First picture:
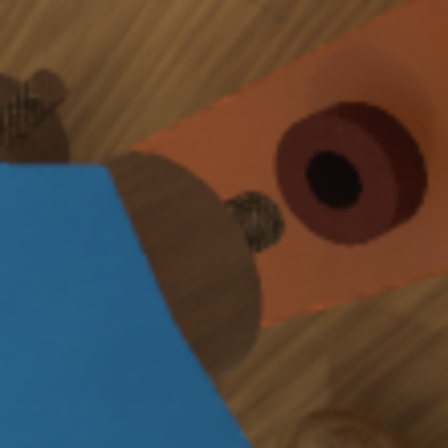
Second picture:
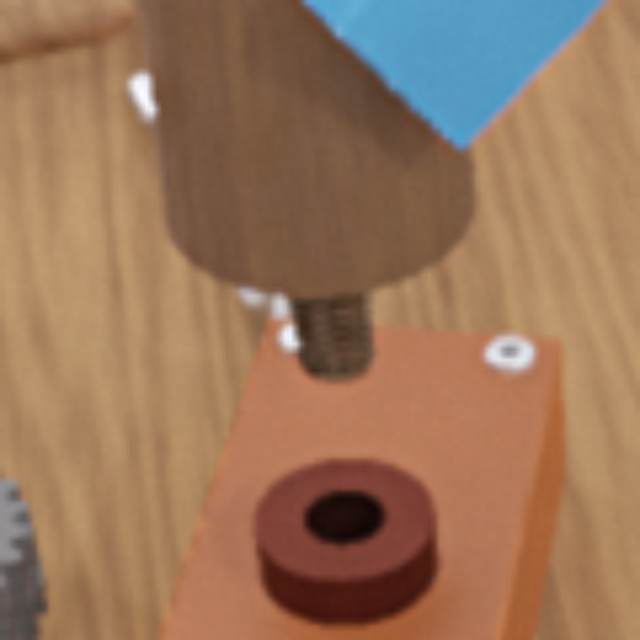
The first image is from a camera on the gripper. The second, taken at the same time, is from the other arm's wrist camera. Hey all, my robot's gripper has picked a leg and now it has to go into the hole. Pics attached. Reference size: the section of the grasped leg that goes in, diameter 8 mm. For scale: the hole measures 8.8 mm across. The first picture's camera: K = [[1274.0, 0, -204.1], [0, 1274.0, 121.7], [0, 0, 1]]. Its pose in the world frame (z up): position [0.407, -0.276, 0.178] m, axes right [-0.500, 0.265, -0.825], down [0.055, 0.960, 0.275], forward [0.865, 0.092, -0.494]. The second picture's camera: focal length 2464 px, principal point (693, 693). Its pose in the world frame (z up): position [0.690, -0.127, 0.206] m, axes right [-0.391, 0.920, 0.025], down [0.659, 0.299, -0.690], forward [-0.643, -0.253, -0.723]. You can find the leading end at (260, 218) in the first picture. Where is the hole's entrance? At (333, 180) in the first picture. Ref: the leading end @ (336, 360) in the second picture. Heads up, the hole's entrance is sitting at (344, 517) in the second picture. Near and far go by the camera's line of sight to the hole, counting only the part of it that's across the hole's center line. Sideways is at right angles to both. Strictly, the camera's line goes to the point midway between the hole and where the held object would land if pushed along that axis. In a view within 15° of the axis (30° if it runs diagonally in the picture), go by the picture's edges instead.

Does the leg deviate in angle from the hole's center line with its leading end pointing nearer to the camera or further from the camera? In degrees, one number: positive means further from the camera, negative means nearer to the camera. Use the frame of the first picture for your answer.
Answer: 0

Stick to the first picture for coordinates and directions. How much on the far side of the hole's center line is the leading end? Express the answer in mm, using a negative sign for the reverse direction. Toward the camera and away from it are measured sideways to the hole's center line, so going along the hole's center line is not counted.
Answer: -2.7

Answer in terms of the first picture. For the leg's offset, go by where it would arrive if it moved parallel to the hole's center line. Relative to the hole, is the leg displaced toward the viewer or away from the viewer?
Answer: Toward the viewer

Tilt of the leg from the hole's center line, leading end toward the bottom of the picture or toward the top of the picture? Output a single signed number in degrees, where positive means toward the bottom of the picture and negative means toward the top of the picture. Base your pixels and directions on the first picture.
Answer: 0
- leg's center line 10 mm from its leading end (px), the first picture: (209, 242)
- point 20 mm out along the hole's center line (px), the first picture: (240, 225)
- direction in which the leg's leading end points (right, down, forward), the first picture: [0.82, -0.27, 0.49]
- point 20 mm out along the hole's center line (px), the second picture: (329, 368)
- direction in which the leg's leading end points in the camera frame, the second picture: [-0.03, 0.69, 0.72]
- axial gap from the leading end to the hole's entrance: 18.9 mm
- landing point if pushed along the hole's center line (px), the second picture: (350, 500)
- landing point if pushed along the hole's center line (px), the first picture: (348, 175)
